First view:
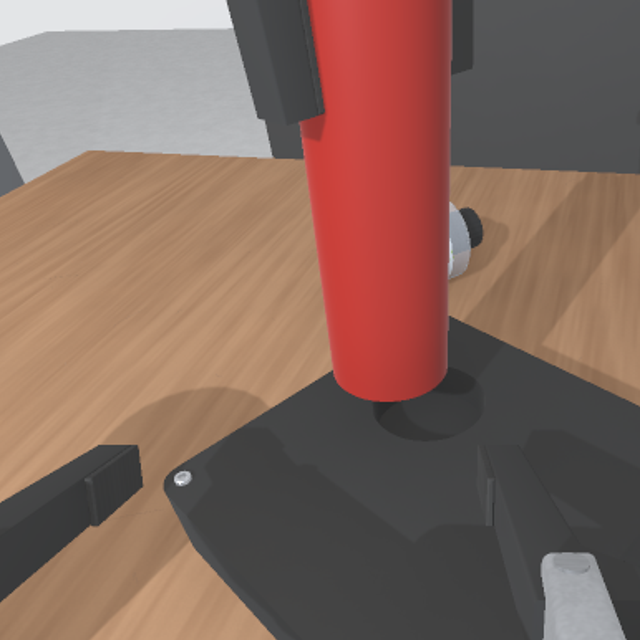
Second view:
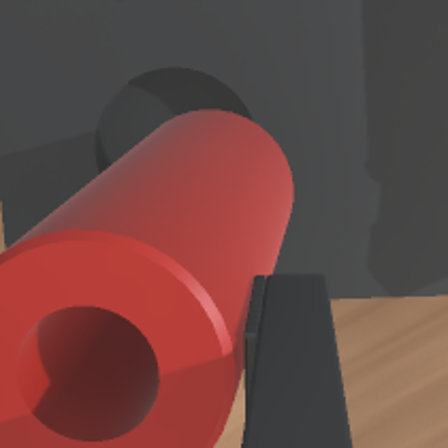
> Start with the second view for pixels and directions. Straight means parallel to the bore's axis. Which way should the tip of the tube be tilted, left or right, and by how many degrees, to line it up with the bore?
Left, 3 degrees

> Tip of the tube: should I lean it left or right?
Left.

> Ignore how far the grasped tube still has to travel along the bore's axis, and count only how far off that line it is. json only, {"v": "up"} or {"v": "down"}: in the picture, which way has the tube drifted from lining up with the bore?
{"v": "down"}

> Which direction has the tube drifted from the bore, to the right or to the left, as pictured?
It has drifted to the right.

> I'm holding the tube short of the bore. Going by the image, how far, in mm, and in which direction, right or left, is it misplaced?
8.2 mm, right

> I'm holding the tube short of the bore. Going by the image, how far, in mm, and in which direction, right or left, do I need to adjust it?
8.2 mm, left
